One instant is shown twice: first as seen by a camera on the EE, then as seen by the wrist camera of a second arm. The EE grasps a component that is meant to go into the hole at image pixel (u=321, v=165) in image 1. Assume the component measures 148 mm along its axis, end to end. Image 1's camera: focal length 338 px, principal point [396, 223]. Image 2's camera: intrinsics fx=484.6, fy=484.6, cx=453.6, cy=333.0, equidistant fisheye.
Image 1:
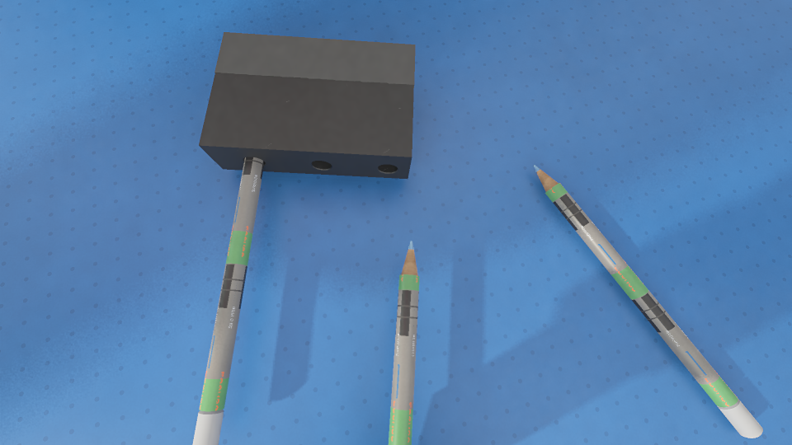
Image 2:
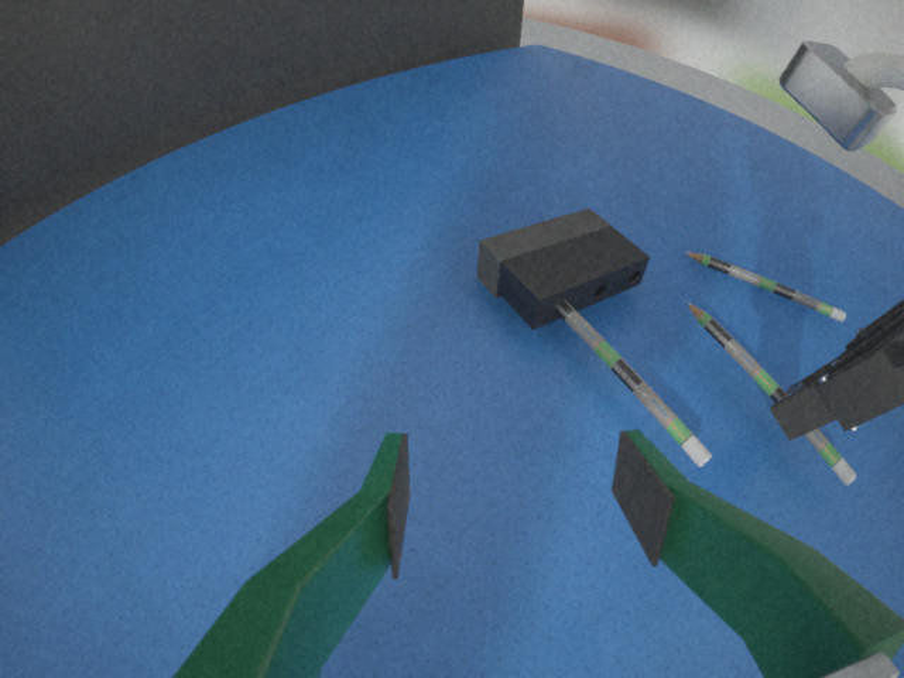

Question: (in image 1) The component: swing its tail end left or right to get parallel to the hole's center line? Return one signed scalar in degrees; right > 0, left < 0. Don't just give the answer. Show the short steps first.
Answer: Leading end at [411, 241]
50 mm back along its center line: [404, 365]
If it were straight, that would be at [408, 366]
The difference has a component of 3.8 px left
At about 2.54 px/mm, that's 3.8 / 2.54 = 1.5 mm
Its tail end leans asin(1.5 / 50) = 2° that way, so its leading end points right
=> 2

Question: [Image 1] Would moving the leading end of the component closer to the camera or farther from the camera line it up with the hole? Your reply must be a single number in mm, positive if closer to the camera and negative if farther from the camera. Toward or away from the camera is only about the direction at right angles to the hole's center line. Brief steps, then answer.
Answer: Image 1: leading end at [411, 241], hole at [321, 165]
Image 2: leading end at [685, 301], hole at [600, 291]
Let g be the gap along the axis, d the offset away from image 1's camera, and s the offset to the right in image 1
s ≈ 42.3 mm
In image 1 it looks 26.6 mm out along the axis: 0.9 g + 0.42 d - 0.06 s = 26.6
In image 2 it looks -32.3 mm across the axis (down is positive): 0.75 d - 0.66 s = -32.3
Solving: g = 35.1 mm, d = -5.8 mm
=> -5.8
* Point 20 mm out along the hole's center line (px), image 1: [317, 206]
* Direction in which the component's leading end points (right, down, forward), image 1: [0.07, -0.96, 0.27]
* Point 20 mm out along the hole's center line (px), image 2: [622, 311]
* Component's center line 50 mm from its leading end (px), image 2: [741, 357]
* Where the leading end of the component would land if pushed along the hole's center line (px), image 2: [647, 268]
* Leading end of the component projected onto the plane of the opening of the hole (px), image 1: [413, 167]

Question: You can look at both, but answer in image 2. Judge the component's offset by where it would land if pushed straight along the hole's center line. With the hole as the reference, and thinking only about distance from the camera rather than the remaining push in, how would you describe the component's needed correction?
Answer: Closer to the camera

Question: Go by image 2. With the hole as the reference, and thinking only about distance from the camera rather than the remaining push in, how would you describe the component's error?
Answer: Further from the camera than the target

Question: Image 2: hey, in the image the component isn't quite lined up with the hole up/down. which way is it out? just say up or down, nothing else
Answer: up

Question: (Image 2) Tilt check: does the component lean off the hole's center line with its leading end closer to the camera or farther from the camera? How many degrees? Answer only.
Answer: Farther, 1°

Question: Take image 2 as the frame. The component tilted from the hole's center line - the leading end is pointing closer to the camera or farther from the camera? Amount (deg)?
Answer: Farther, 1°
